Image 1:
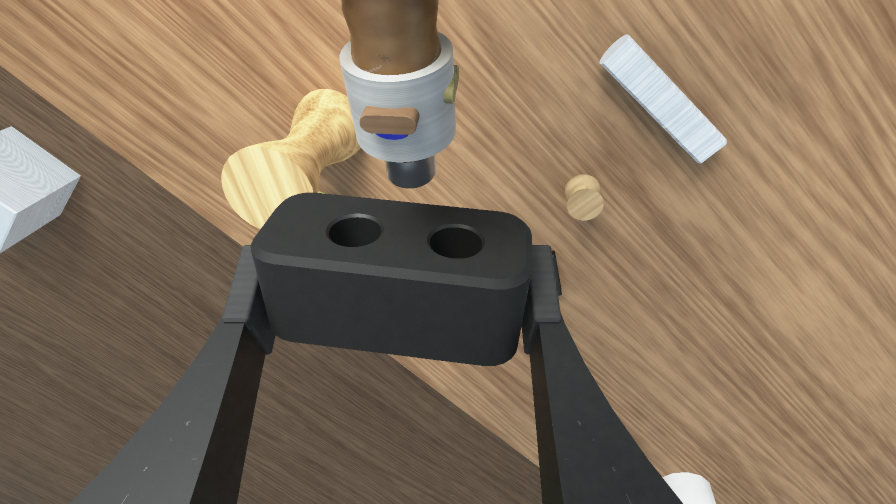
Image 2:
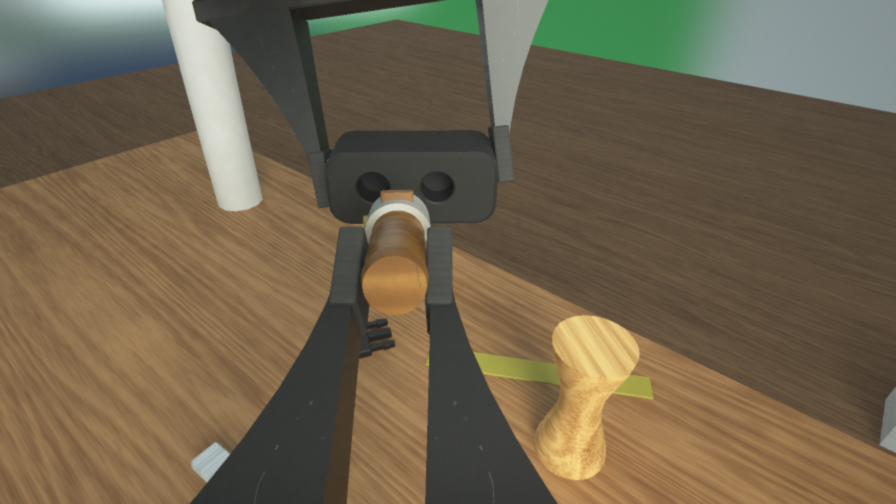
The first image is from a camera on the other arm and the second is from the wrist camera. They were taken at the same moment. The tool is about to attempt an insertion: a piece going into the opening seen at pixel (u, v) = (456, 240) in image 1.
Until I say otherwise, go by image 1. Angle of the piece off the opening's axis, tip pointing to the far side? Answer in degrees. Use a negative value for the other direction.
11
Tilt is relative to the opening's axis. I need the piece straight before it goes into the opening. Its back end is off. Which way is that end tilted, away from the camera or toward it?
Toward the camera.
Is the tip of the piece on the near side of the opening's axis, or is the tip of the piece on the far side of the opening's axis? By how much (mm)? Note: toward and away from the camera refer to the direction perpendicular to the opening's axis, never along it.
Far side, 2.8 mm
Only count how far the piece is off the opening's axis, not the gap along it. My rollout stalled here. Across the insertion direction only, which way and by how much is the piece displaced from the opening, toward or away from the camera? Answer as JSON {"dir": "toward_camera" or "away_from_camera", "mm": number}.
{"dir": "away_from_camera", "mm": 2.8}
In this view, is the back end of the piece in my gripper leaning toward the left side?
Yes
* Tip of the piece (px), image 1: [411, 172]
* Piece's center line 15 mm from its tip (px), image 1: [402, 97]
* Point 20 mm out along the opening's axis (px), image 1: [462, 142]
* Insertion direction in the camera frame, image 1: [-0.04, 0.79, 0.61]
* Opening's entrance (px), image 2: [373, 188]
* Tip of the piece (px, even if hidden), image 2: [399, 212]
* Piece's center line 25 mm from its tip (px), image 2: [397, 239]
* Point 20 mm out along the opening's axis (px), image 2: [365, 219]
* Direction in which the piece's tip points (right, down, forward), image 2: [-0.07, -0.33, 0.94]
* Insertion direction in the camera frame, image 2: [-0.02, -0.52, 0.85]
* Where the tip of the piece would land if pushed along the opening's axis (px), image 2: [402, 193]
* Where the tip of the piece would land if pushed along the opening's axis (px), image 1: [411, 230]
